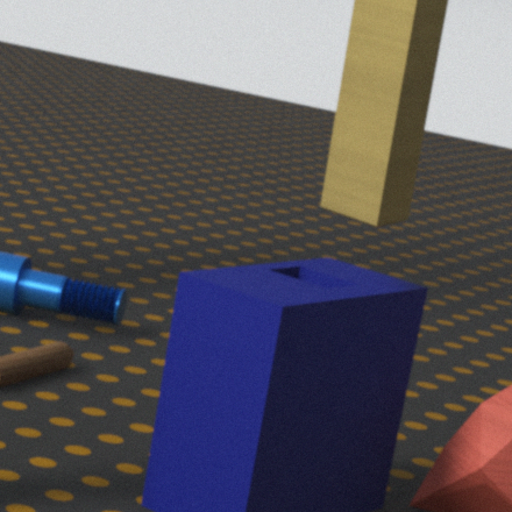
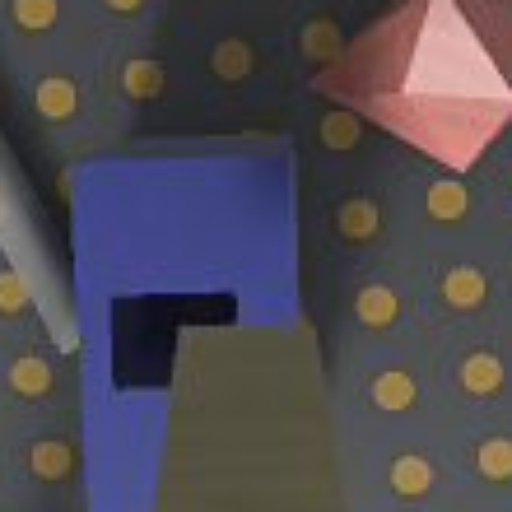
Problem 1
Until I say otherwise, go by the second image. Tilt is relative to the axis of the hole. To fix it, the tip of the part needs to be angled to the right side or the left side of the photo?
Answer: It needs to be angled to the right side.

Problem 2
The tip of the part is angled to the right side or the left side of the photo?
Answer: It is angled to the left side.

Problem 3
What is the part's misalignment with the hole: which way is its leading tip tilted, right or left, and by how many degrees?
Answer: Left, 3 degrees

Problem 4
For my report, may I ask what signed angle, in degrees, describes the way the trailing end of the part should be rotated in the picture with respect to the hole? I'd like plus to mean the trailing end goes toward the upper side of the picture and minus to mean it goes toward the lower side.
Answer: +5°

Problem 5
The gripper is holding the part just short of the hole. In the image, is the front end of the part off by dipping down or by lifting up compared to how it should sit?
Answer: up

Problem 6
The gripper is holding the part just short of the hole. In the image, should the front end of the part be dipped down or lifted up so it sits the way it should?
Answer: down

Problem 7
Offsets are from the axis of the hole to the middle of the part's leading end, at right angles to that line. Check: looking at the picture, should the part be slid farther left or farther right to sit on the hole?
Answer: Farther left

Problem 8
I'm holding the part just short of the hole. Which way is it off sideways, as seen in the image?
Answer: Right.
